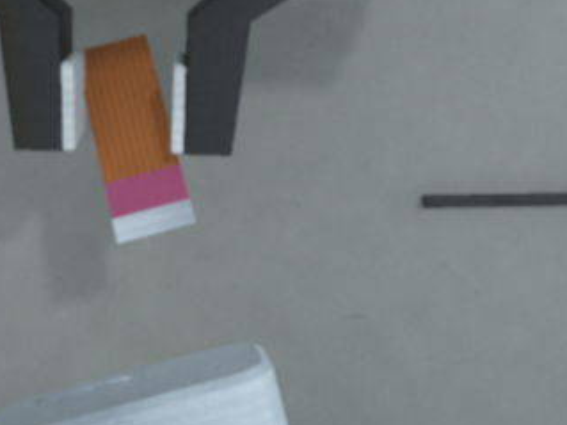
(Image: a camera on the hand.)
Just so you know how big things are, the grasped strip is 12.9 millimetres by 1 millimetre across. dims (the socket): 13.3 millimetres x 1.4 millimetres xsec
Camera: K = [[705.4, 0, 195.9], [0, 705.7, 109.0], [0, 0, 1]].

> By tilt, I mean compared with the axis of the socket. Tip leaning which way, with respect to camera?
Toward the camera.

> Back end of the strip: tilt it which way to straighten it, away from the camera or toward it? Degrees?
Toward the camera, 11°

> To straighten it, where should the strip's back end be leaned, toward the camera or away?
It should be leaned toward the camera.

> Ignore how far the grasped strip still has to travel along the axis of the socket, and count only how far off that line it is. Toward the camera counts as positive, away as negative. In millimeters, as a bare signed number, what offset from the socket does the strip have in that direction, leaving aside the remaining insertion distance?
-7.4

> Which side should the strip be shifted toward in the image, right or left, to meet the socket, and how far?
Left, 15.9 mm

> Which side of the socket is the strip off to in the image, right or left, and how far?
Right, 15.9 mm

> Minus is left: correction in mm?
-15.9 mm
